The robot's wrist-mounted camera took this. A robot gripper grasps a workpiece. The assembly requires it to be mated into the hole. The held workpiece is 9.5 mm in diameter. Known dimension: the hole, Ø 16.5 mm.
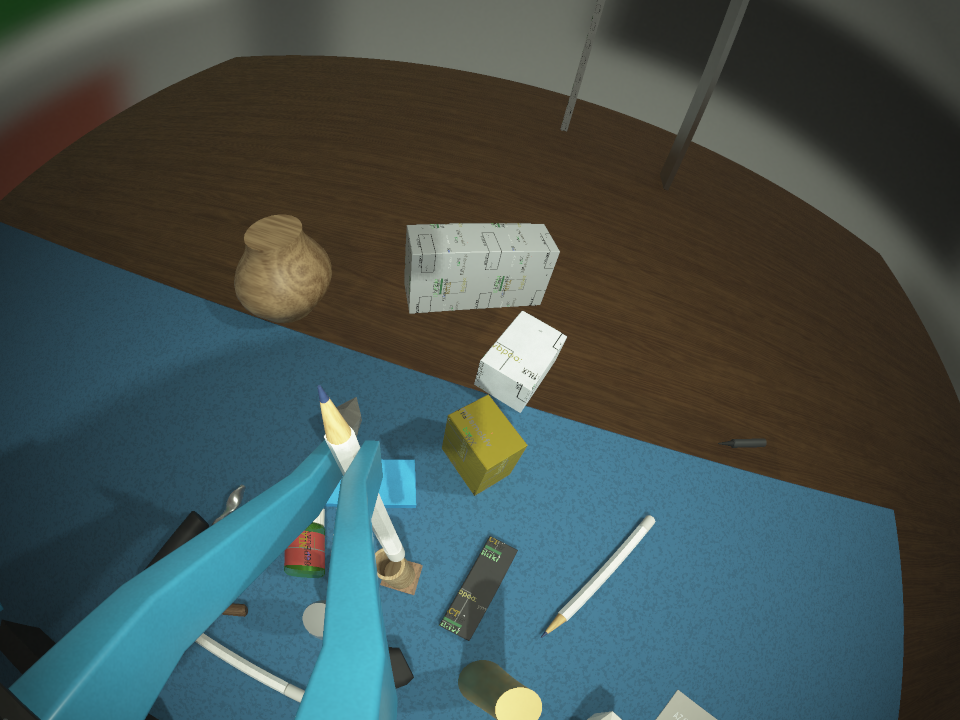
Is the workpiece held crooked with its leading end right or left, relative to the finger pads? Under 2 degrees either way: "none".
none
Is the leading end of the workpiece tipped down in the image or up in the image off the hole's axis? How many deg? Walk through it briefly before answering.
Leading end at (396, 554)
50 mm back along its center line: (376, 515)
If it were straight, that would be at (374, 528)
The difference has a component of 13.2 px up in the image
At about 2.26 px/mm, that's 13.2 / 2.26 = 5.8 mm
Its back end leans asin(5.8 / 50) = 7° that way, so its leading end points down in the image
Answer: Down, 7 degrees
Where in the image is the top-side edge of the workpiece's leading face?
(397, 547)
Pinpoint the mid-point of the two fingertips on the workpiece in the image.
(353, 458)
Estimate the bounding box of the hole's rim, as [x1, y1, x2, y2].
[374, 550, 401, 576]
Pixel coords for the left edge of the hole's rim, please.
(374, 562)
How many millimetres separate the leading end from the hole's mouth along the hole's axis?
30.1 mm
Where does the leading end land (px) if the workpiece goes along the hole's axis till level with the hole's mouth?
(405, 564)
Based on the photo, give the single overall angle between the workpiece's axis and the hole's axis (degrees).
7 degrees
